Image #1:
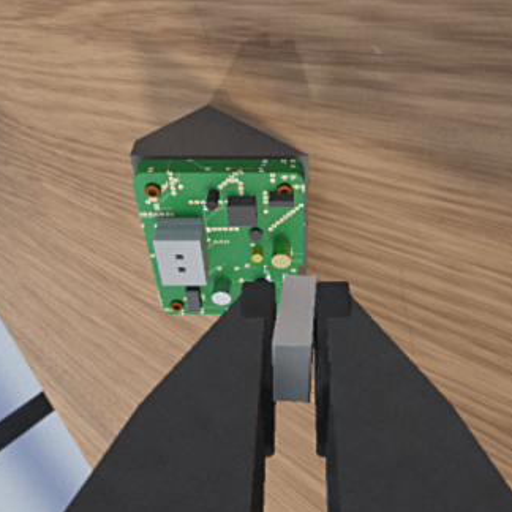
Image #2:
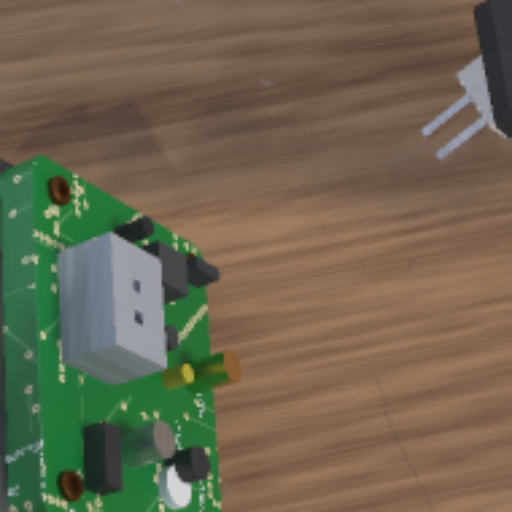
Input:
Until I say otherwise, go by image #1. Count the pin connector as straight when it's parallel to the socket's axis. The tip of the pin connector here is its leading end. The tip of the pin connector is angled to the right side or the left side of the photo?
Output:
It is angled to the right side.

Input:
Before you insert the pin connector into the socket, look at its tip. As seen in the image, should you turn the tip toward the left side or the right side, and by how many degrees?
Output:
The left side, 6 degrees

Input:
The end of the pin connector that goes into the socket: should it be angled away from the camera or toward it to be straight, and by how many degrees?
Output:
Toward the camera, 19°

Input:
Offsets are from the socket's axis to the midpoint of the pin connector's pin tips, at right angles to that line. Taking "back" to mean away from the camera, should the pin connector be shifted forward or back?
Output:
back

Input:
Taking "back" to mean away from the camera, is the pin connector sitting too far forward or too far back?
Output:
too far forward

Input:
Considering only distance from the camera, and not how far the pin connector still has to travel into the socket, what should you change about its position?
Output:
Move it farther from the camera

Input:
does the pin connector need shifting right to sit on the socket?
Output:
no
